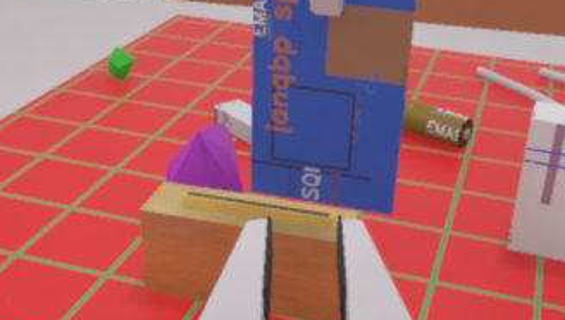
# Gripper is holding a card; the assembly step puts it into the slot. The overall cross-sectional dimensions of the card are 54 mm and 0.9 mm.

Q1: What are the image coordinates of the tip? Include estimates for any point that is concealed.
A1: (320, 203)
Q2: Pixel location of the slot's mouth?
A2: (257, 204)
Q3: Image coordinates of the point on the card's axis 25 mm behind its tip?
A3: (324, 142)
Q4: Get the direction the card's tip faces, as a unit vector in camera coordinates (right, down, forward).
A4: [-0.04, 0.89, 0.46]
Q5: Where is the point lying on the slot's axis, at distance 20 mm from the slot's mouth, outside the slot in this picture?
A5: (258, 156)
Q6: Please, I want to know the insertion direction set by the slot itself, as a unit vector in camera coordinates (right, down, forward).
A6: [-0.04, 0.89, 0.46]
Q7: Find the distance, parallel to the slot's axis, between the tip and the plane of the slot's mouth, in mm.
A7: 4.0 mm
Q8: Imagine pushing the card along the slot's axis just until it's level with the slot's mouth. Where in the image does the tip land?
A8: (319, 212)
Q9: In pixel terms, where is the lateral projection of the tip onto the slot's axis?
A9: (257, 194)
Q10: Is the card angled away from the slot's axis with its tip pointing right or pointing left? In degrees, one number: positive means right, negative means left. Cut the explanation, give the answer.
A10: 0
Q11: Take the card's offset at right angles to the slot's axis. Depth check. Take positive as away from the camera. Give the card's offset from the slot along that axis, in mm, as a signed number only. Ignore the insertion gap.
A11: -4.6
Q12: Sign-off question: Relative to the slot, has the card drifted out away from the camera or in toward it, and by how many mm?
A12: In toward the camera, 4.6 mm
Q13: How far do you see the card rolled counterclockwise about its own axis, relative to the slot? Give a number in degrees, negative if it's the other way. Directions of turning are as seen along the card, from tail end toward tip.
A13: -2
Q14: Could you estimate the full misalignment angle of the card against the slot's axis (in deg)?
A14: 0
